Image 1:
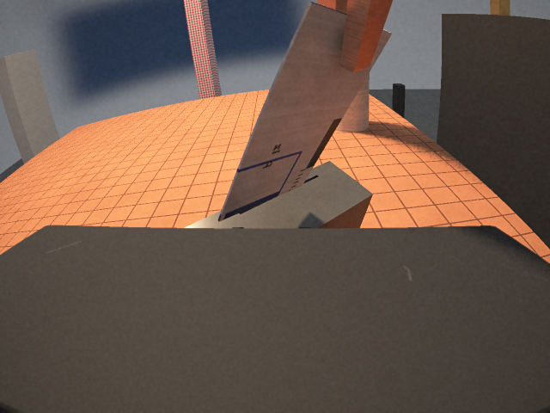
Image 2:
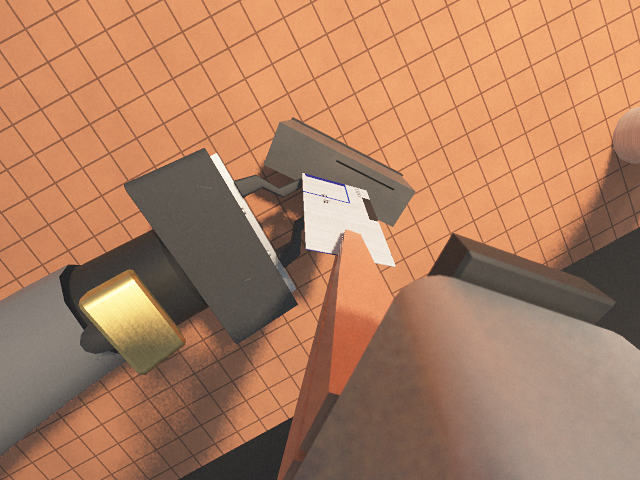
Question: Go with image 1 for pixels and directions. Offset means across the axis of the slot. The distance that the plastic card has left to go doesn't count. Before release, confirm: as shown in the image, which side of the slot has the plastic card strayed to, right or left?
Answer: Left

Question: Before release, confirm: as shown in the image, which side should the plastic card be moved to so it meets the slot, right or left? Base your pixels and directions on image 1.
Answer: Right

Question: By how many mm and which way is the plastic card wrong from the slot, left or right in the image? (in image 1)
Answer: 7.9 mm left

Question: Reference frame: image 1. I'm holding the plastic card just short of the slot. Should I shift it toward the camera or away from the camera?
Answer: I should shift it away from the camera.

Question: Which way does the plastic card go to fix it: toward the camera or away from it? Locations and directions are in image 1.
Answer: Away from the camera, 23.9 mm.

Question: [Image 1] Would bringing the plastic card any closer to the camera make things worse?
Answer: Yes

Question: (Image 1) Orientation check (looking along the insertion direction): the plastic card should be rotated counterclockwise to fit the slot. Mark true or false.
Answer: False

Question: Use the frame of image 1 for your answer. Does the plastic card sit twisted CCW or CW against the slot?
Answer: It sits twisted 7° CCW.

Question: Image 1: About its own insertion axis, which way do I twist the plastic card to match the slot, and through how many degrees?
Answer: Clockwise, through 7 degrees.

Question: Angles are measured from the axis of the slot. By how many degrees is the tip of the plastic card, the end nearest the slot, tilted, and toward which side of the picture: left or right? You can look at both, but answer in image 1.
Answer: 17° to the left

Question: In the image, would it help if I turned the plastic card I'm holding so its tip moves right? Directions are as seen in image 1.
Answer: Yes

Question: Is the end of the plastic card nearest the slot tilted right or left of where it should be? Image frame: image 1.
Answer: left
